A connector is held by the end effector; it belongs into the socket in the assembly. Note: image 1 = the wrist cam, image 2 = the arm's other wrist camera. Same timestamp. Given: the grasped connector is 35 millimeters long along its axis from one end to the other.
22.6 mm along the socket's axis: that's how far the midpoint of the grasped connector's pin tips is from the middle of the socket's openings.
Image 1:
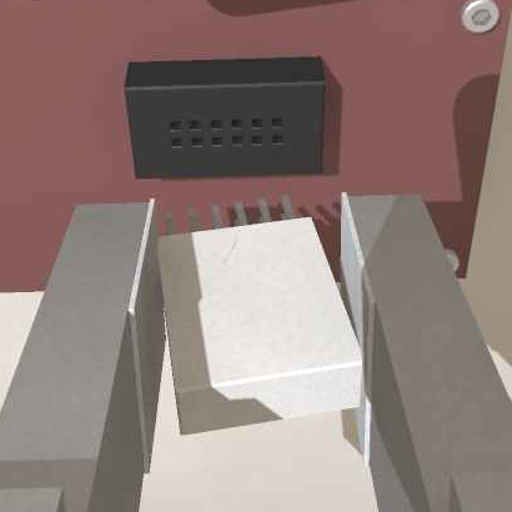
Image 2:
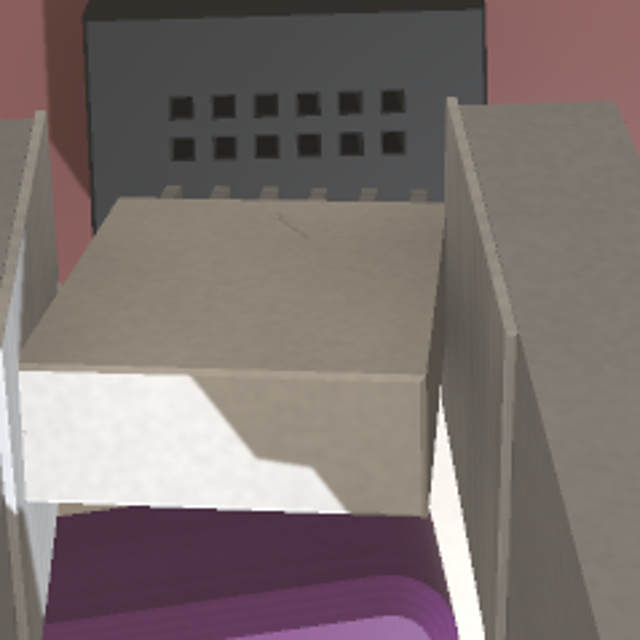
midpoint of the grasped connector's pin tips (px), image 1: (226, 215)
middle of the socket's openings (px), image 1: (226, 133)
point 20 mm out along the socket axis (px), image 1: (226, 208)
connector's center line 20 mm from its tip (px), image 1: (249, 308)
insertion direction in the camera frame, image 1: [-0.02, -0.58, 0.81]
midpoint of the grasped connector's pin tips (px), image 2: (296, 217)
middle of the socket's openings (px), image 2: (287, 125)
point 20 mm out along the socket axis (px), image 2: (295, 194)
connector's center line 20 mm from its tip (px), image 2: (257, 328)
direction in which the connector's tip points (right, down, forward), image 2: [0.14, -0.22, 0.97]
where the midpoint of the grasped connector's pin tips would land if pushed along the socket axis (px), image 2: (287, 136)
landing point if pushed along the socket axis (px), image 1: (227, 128)
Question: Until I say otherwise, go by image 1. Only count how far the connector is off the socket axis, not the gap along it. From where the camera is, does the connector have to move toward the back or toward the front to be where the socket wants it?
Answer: back
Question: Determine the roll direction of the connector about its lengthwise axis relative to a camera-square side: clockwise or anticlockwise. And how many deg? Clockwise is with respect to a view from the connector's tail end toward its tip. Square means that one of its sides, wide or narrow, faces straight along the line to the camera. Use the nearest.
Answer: 8° clockwise
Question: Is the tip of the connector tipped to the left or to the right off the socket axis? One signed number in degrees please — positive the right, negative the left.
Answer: -9
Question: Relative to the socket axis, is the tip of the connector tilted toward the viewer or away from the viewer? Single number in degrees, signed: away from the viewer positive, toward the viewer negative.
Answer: +2
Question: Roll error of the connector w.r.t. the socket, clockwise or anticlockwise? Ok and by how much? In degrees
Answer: 0°
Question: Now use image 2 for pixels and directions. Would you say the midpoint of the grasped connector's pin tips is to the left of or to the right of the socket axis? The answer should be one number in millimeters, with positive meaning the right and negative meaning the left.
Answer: 0
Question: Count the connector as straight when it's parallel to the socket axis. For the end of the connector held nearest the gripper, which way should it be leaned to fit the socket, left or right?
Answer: right
